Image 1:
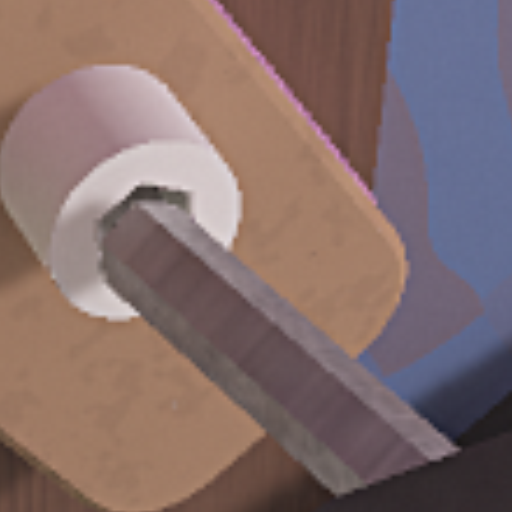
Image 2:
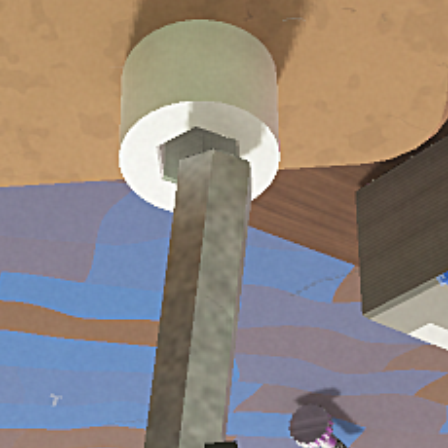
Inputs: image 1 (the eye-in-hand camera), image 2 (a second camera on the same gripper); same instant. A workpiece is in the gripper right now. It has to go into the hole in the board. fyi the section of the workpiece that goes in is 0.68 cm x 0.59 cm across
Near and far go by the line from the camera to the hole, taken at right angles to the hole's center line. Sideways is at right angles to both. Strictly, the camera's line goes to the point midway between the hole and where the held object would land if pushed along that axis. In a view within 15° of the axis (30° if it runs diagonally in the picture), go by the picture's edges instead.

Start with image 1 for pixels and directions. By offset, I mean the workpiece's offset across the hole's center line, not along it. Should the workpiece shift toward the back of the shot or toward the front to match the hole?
Toward the back
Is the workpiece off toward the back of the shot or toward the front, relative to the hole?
Toward the front
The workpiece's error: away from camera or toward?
Toward the camera.
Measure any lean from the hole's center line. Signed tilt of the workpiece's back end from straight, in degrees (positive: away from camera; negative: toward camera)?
+5.6°
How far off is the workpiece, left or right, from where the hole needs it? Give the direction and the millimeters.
1 mm left
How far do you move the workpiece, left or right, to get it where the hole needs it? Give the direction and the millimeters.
1 mm right
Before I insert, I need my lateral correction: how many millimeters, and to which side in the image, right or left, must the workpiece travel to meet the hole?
1 mm, right
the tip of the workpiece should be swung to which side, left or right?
right
